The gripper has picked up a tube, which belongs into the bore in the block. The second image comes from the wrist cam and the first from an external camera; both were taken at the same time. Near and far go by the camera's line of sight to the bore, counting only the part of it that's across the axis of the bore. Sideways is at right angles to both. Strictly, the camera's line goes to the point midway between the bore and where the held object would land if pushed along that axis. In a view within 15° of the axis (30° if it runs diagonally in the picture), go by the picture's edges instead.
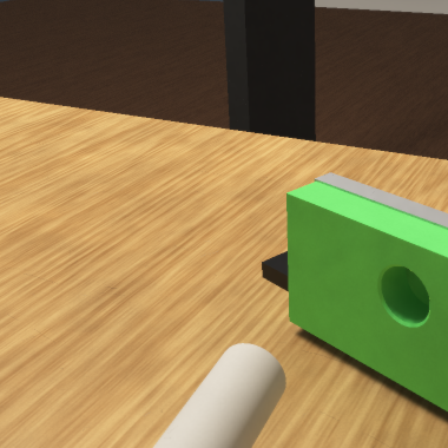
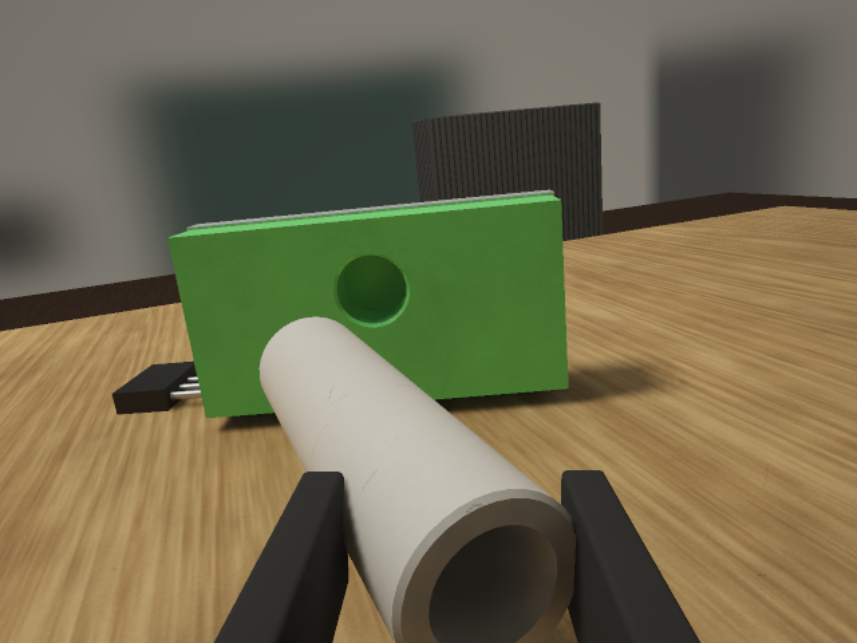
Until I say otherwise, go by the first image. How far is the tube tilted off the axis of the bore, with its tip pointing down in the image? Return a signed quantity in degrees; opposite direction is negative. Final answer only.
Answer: -18
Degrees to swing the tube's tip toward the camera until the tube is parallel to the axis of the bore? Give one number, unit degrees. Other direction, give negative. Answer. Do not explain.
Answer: 18
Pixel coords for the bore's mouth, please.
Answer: [403, 296]
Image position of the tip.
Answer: [253, 373]
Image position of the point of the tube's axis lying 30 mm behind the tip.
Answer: [210, 437]
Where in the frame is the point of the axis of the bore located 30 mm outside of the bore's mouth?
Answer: [349, 328]
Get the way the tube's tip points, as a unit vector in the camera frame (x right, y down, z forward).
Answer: [0.36, -0.36, 0.86]
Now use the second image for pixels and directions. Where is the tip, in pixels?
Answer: [312, 367]
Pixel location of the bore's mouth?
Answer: [371, 290]
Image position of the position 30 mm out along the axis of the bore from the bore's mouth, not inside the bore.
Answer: [359, 315]
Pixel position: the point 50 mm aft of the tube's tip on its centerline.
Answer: [394, 468]
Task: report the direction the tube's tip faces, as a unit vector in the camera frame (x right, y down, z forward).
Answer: [-0.41, -0.23, 0.88]
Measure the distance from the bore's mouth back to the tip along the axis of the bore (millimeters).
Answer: 70.6 mm
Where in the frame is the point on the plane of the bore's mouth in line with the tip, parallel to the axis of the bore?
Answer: [356, 292]
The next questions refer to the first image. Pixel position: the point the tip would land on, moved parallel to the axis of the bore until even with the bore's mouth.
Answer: [392, 291]
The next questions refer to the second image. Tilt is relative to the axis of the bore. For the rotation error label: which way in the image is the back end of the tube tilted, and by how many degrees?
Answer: Right, 21°
